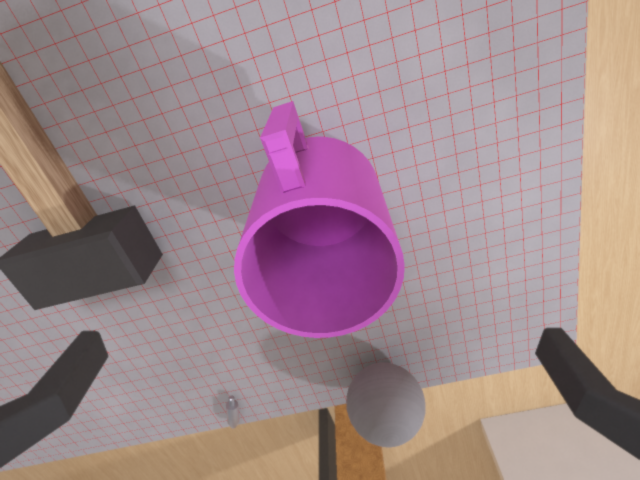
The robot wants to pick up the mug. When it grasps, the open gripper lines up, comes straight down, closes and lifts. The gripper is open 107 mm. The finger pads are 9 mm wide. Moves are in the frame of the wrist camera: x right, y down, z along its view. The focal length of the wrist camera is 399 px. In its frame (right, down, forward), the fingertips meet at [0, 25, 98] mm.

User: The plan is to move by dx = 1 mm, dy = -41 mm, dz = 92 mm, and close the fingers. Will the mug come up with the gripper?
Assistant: No

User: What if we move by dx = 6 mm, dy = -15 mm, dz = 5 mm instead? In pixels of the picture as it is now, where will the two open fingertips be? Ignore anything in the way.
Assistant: [138, 280] and [551, 277]

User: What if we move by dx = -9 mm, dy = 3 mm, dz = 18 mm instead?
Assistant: [107, 338] and [474, 336]

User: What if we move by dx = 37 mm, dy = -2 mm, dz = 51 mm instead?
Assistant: [277, 302] and [564, 300]

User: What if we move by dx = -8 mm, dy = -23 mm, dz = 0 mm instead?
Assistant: [72, 249] and [507, 246]
